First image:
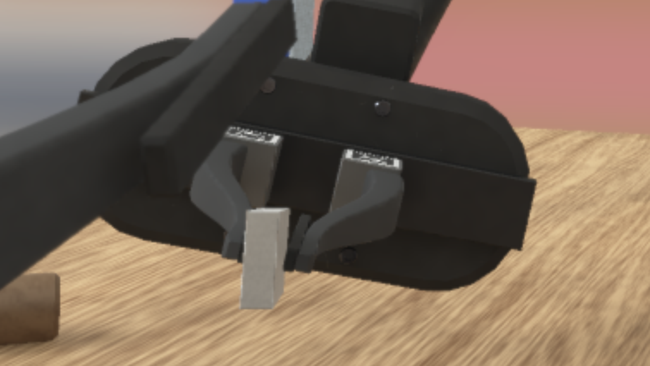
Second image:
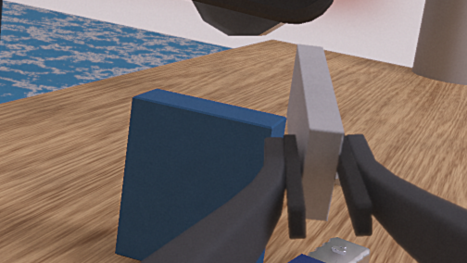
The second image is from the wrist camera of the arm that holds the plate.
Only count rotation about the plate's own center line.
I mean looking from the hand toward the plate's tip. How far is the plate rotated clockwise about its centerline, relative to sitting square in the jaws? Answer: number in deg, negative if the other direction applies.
10
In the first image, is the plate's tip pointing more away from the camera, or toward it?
Toward
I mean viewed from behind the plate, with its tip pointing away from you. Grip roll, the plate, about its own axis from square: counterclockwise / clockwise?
Clockwise
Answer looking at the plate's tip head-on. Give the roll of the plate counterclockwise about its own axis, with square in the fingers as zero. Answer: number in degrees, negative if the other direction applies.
10
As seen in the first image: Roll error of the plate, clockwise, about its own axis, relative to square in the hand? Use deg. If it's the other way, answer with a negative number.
-10
